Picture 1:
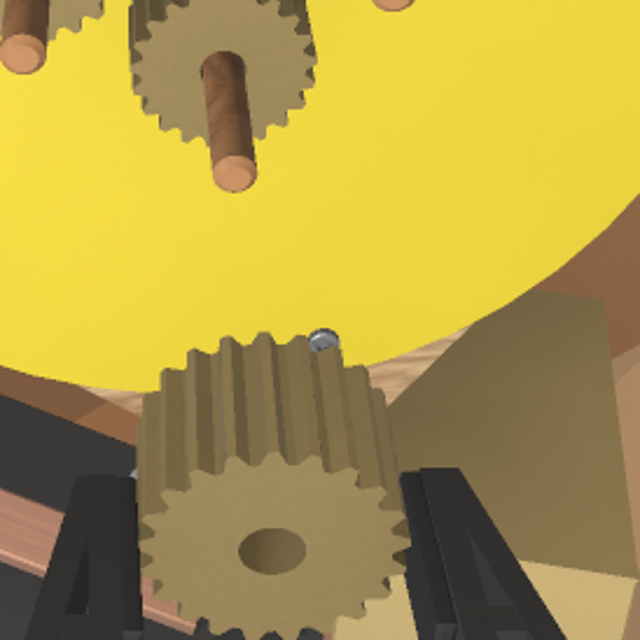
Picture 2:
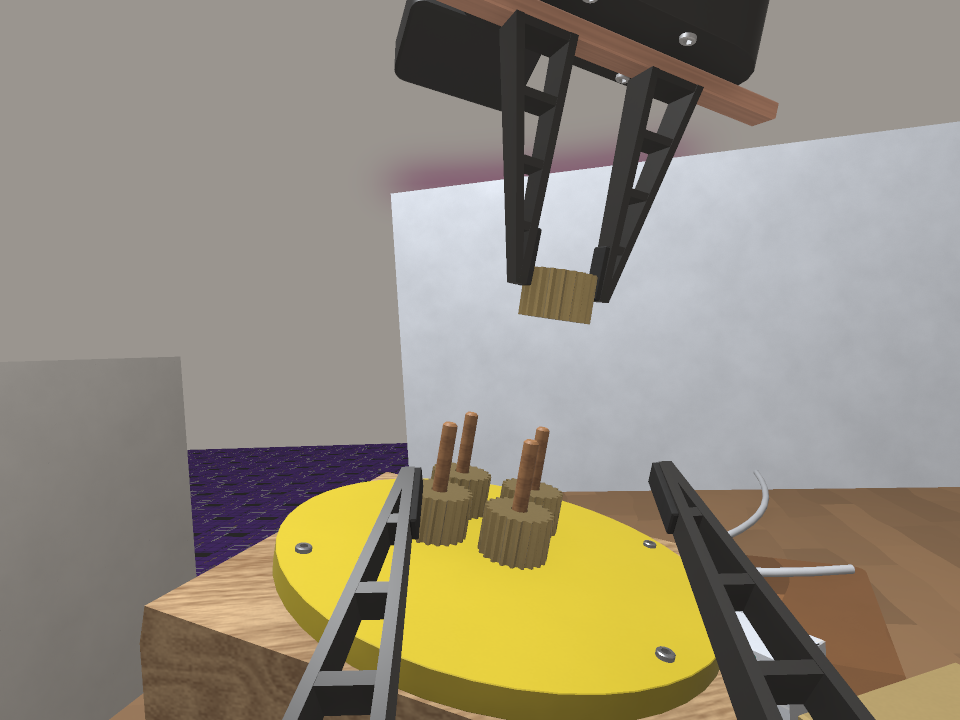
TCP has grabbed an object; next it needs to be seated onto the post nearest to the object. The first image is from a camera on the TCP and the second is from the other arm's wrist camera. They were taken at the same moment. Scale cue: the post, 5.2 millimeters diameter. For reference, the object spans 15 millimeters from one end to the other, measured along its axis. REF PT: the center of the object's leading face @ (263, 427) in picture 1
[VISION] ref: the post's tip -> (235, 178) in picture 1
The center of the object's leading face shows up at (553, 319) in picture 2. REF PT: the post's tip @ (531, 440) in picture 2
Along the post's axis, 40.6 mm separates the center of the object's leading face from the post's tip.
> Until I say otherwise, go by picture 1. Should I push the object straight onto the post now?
Yes. It's lined up and straight, so push it straight on.
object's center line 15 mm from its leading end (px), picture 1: (272, 548)
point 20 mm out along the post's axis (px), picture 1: (247, 288)
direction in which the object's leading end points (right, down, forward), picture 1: [0.03, -0.56, 0.83]
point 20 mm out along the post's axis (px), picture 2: (542, 381)
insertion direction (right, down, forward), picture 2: [-0.17, 0.98, 0.07]
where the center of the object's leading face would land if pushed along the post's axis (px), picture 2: (532, 440)
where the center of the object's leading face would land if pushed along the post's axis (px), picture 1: (235, 179)
